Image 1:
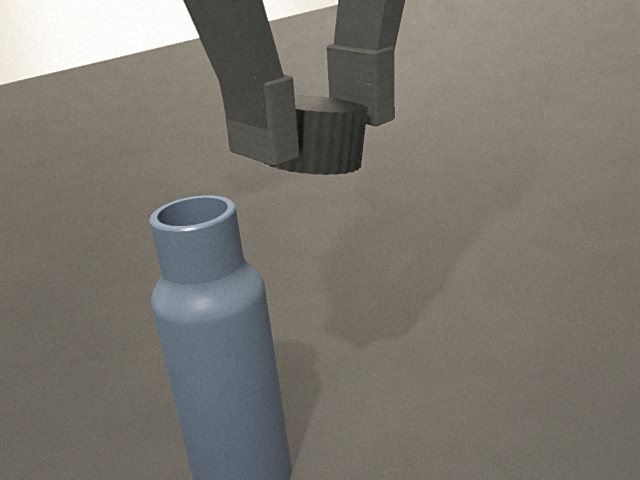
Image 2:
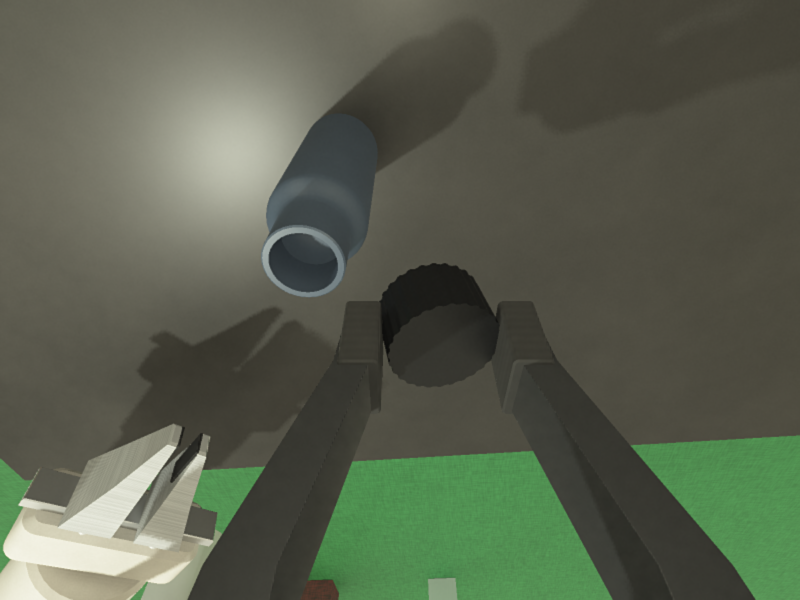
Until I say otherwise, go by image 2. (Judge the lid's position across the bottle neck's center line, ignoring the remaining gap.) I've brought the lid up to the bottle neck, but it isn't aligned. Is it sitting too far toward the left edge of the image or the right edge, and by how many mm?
The right edge, 38.3 mm
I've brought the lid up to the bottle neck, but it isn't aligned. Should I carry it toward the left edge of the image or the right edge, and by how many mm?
The left edge, 38.3 mm
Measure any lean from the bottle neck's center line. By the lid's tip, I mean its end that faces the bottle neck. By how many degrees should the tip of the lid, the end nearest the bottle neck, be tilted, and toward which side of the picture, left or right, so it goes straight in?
11.7° to the right
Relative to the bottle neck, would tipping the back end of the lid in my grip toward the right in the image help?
No
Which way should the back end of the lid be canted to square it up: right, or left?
It should be canted left.
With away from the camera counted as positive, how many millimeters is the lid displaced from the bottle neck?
6.1 mm
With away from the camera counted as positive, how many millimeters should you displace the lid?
-6.1 mm
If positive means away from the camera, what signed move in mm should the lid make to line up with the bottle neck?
-6.1 mm
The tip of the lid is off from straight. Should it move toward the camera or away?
away
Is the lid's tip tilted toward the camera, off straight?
Yes.
